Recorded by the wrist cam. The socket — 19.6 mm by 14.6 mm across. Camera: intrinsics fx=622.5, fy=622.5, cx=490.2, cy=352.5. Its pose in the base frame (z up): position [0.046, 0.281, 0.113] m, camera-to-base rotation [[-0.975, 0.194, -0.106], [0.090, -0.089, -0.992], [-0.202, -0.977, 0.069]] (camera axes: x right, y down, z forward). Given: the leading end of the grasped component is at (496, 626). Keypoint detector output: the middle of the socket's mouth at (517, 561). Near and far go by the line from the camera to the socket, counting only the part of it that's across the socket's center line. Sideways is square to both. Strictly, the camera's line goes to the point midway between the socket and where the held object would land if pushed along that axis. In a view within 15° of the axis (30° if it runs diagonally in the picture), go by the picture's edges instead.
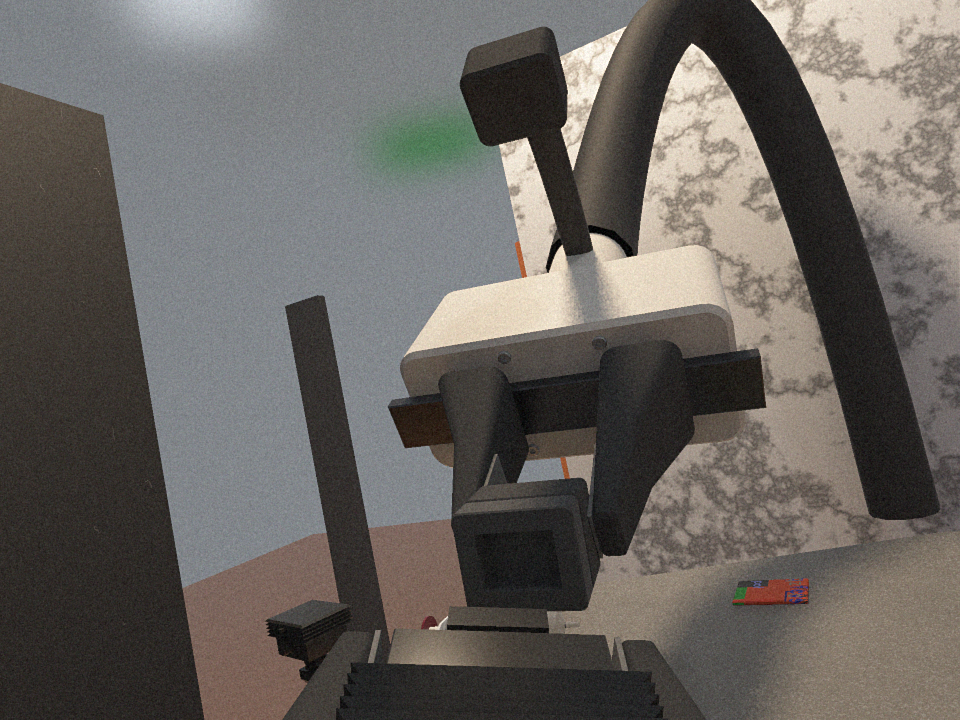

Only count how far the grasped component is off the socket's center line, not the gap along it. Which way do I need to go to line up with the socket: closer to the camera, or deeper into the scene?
Closer to the camera.

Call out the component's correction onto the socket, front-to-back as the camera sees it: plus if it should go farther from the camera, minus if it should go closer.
-4 mm

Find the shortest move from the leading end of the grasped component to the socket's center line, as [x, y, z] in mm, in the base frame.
[-0.1, 0.7, 4.9]

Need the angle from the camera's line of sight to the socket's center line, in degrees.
29°

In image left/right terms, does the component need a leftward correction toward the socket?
Yes

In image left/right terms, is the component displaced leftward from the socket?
No

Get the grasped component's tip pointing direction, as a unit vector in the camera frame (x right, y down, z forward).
[0.01, -0.21, 0.98]

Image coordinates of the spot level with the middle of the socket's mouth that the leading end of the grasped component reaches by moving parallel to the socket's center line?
(520, 581)

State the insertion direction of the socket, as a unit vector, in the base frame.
[-0.41, -0.90, 0.11]

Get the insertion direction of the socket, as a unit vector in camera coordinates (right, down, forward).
[0.30, -0.11, 0.95]

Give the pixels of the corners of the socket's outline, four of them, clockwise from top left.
(473, 534), (552, 529), (562, 590), (484, 592)

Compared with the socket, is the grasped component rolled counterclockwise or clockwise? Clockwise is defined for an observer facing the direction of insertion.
clockwise

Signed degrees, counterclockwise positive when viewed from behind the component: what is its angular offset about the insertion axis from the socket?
-13

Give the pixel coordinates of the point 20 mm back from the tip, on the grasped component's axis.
(497, 698)

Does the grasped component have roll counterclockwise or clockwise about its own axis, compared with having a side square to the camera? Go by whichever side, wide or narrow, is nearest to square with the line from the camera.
clockwise

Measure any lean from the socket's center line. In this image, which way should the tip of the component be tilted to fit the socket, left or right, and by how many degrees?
Right, 18 degrees

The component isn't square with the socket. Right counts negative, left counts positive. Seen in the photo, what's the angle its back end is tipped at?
-18°

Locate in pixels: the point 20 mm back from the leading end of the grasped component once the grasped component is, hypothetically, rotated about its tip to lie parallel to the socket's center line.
(464, 685)

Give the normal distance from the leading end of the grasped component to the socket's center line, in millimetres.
5 mm
